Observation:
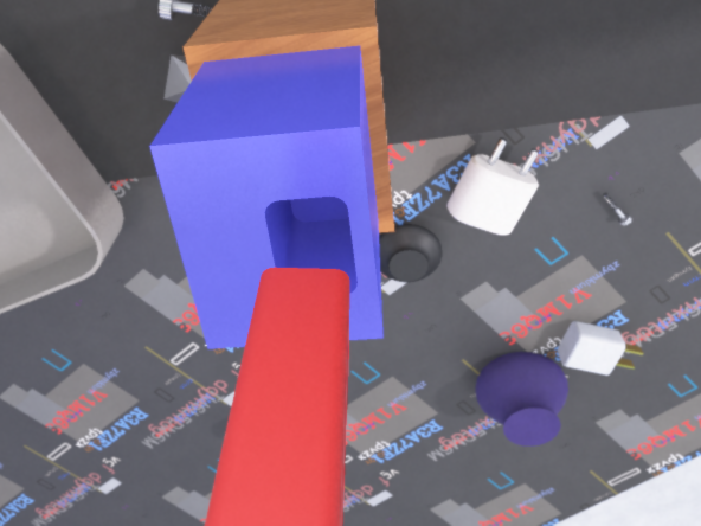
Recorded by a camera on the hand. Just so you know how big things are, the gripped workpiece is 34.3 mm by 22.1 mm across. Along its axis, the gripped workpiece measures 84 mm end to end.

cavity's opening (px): (312, 249)
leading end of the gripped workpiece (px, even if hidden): (306, 318)
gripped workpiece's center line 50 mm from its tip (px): (284, 501)
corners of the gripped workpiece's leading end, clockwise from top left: (263, 267), (347, 269), (346, 365), (270, 362)
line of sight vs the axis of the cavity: 36°
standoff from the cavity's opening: 34.5 mm
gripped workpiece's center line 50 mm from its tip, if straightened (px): (287, 498)
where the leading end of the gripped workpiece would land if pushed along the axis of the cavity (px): (315, 241)
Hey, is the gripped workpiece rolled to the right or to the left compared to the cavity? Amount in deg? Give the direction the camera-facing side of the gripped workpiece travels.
right, 7°
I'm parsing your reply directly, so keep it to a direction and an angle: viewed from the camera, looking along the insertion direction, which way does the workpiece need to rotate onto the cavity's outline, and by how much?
counterclockwise 7°
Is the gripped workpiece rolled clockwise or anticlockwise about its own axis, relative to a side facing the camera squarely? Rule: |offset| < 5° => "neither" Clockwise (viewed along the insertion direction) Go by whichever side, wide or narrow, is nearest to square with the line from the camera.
anticlockwise
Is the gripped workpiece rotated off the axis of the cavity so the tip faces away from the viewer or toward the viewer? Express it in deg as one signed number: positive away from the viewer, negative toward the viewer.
-1
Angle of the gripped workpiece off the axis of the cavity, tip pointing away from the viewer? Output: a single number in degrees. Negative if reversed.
-1
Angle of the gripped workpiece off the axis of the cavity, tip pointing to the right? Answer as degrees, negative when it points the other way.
0
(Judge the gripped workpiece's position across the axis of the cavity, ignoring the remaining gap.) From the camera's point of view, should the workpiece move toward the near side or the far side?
Toward the far side.
